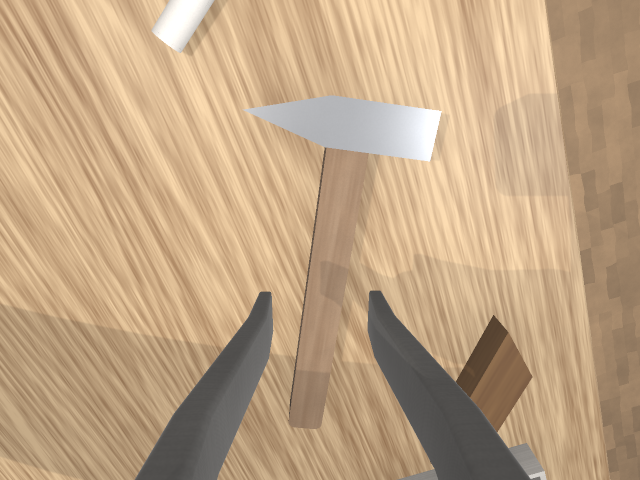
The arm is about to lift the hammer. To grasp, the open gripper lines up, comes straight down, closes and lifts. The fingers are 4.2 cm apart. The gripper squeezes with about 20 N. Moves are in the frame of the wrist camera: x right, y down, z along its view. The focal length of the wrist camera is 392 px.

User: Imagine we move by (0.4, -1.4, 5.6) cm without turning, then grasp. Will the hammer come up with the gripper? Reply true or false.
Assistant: false

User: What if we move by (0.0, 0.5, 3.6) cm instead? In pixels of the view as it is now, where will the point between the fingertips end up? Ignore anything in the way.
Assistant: (320, 308)

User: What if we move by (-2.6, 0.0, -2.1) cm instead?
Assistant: (251, 322)
